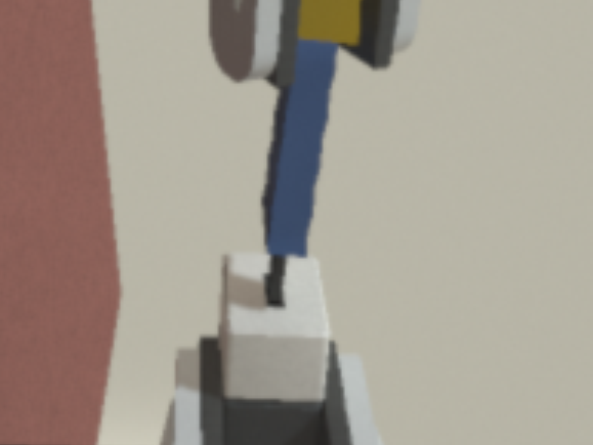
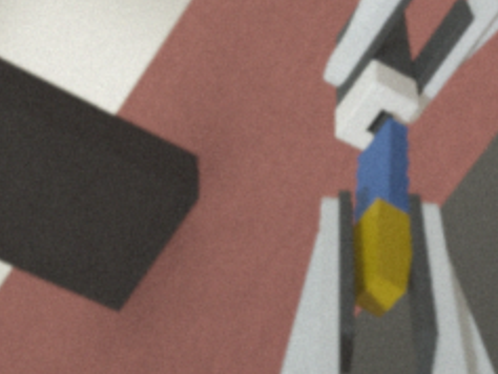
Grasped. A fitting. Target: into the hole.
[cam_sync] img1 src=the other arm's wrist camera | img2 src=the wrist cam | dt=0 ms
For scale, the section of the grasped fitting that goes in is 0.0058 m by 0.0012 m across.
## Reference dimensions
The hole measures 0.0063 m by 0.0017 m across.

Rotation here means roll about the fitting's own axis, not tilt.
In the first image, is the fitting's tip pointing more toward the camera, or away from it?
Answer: Away

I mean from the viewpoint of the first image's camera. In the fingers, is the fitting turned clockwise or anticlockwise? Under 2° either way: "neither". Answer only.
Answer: Clockwise

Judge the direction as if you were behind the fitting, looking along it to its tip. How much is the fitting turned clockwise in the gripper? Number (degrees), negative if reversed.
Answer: +29

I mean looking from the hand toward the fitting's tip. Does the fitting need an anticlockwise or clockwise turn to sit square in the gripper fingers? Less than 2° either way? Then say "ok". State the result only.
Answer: Anticlockwise

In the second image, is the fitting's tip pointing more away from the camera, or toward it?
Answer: Away

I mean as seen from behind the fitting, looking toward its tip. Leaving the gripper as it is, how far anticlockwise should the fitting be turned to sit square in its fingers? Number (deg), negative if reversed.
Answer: +29
